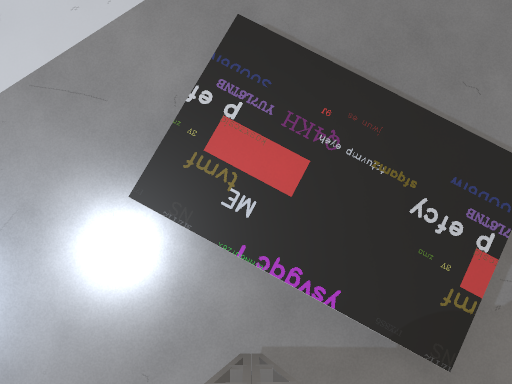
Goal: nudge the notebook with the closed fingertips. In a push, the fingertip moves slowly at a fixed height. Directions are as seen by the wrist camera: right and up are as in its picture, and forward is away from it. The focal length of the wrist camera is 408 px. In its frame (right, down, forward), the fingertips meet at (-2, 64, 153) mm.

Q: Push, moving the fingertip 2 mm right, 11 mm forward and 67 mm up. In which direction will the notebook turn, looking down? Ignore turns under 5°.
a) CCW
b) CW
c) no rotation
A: b

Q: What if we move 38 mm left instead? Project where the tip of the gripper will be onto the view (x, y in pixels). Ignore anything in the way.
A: (149, 360)

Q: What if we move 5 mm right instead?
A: (265, 360)
